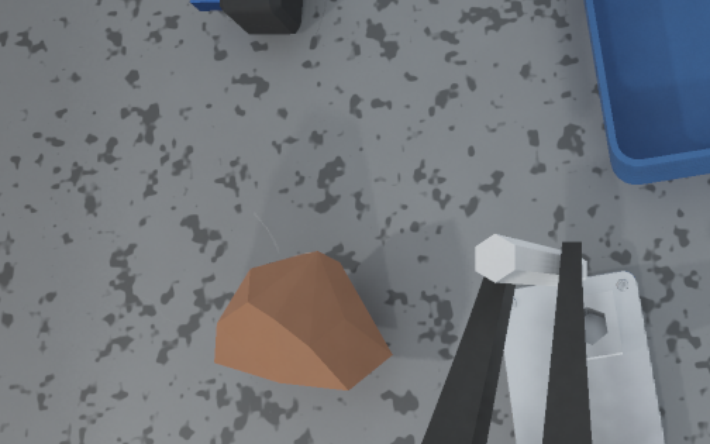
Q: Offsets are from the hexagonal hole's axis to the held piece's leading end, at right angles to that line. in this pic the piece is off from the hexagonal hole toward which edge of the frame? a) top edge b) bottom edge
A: a

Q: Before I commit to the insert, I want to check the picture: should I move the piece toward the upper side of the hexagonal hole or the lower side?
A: Move it toward the lower side in the picture.

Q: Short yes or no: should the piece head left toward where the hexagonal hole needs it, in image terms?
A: No

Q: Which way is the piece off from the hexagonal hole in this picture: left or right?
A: left

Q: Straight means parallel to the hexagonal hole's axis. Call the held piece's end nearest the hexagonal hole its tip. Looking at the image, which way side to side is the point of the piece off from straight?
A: Right

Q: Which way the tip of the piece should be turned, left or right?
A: It should be turned to the left.

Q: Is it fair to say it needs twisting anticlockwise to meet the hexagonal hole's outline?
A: Yes

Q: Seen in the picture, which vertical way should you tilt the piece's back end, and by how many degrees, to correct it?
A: Up, 6°

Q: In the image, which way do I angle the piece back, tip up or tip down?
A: Tip down
